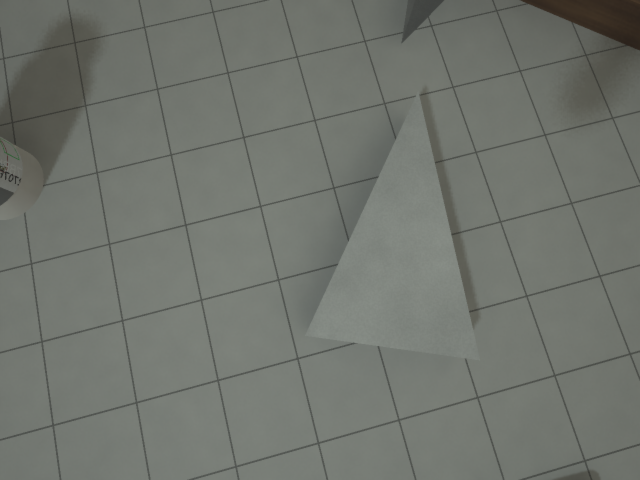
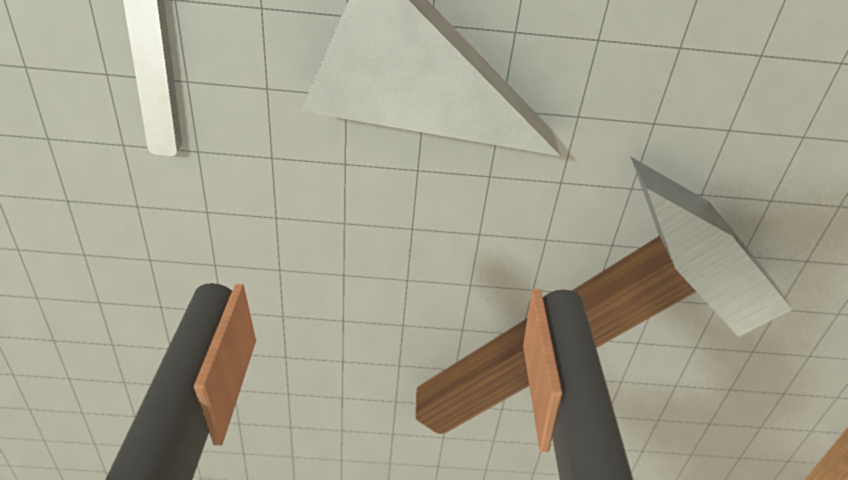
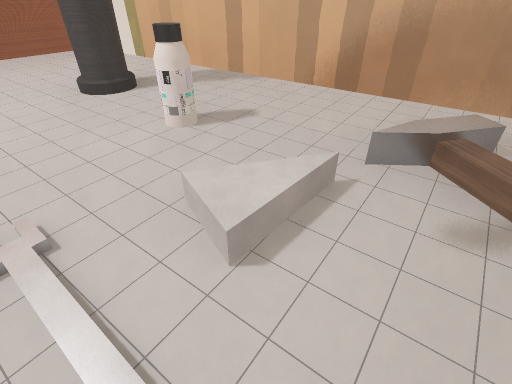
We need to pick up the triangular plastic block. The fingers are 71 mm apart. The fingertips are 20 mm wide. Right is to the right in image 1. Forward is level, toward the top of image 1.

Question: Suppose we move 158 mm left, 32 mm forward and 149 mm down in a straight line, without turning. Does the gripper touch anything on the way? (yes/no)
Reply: no
